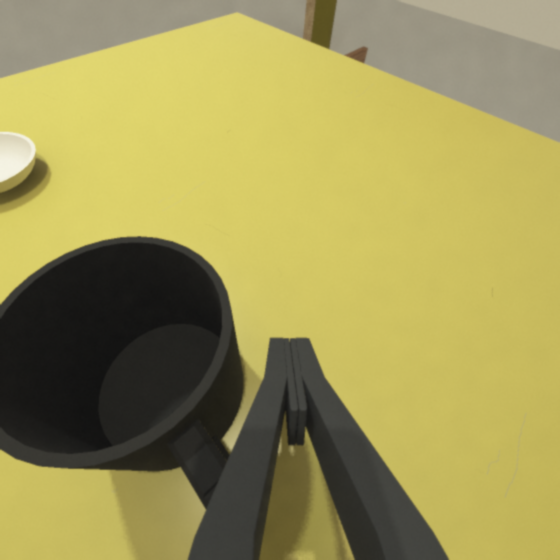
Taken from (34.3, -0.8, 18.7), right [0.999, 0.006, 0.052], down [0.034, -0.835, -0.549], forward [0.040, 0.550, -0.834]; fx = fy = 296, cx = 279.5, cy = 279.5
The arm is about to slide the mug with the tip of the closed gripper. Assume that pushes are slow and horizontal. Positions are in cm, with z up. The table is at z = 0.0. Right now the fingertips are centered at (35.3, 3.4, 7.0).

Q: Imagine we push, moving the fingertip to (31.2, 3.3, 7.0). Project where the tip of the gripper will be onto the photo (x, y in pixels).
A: (188, 352)

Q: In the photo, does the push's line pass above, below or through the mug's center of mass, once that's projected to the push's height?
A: Through it

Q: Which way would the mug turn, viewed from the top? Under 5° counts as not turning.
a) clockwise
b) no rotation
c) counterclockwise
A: b

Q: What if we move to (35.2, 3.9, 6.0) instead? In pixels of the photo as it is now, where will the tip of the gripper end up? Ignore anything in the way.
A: (285, 349)
